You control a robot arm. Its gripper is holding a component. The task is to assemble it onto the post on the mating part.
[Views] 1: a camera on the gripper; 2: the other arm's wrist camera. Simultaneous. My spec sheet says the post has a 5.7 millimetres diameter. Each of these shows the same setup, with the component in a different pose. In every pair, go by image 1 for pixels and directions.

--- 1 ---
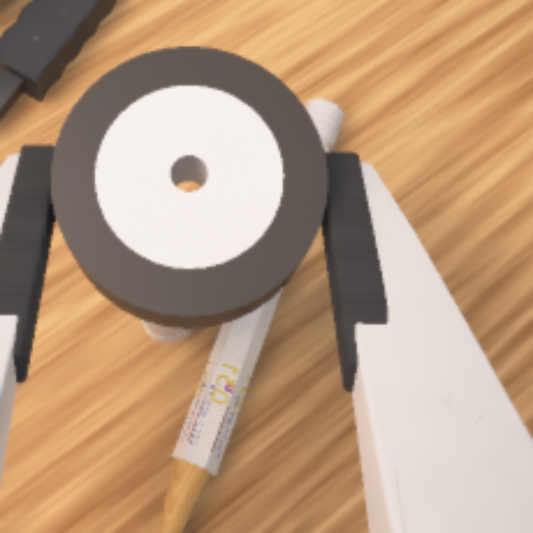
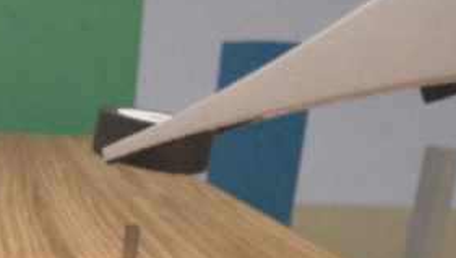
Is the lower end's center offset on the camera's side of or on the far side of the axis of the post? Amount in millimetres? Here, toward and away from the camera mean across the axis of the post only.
2 mm to the camera's side
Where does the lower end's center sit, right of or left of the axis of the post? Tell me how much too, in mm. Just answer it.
5 mm right
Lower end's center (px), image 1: (188,198)
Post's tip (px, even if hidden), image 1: (162,234)
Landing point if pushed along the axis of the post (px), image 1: (189,244)
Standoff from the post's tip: 24 mm

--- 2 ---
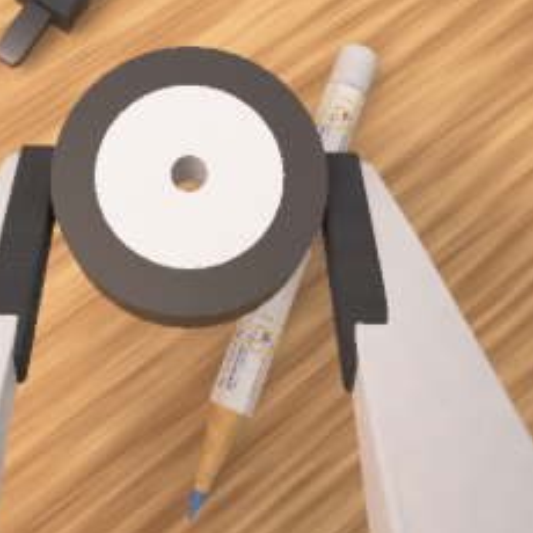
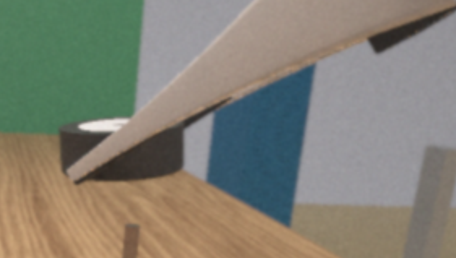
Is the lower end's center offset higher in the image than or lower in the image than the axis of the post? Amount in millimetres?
2 mm higher
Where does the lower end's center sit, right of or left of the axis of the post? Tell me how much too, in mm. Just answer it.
11 mm left
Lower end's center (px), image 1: (188,198)
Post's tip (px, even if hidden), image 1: (233,227)
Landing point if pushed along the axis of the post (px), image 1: (179,217)
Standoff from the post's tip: 22 mm

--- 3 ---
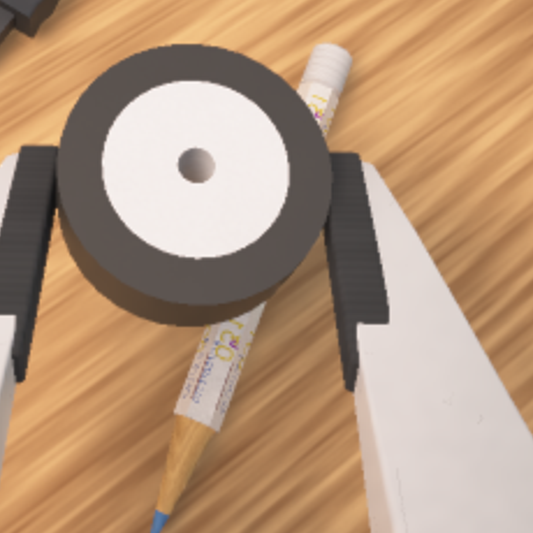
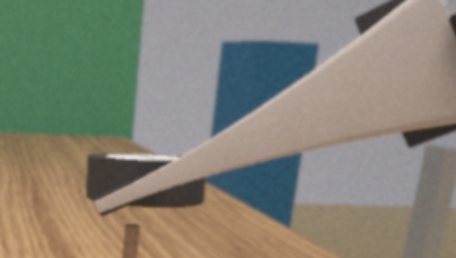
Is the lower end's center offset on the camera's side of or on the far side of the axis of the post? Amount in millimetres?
4 mm to the camera's side
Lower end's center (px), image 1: (184,198)
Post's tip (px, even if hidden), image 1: (182,194)
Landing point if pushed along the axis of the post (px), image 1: (181,214)
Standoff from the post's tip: 10 mm
